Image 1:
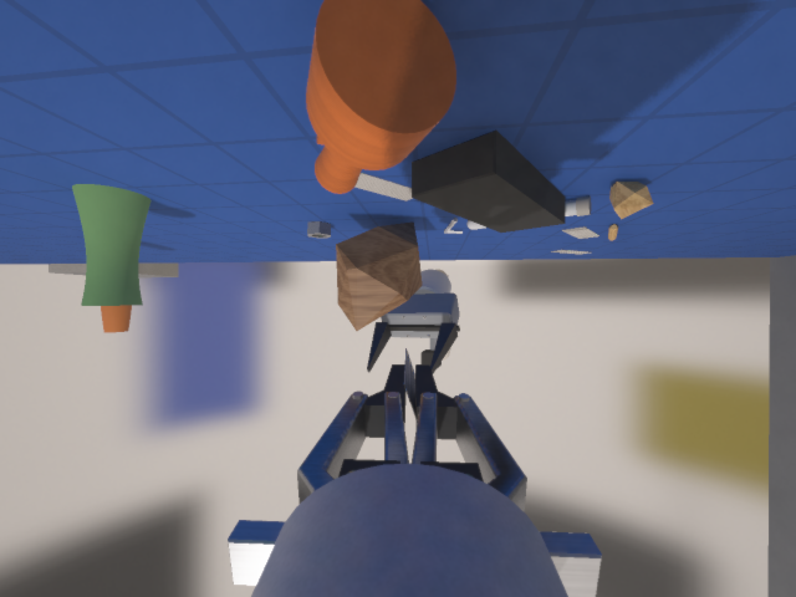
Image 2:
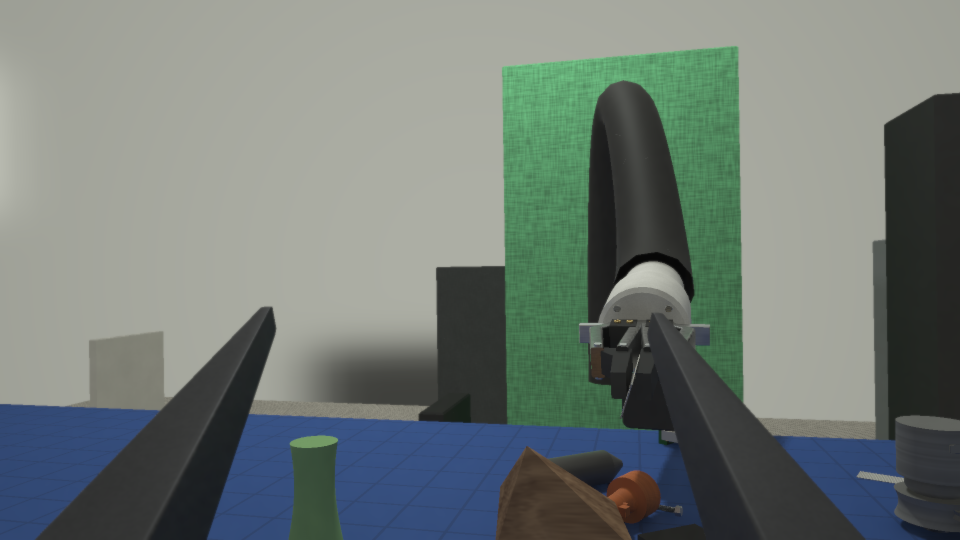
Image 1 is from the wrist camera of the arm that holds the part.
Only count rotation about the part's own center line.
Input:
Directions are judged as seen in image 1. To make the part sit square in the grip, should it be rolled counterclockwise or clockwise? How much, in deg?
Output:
18° clockwise
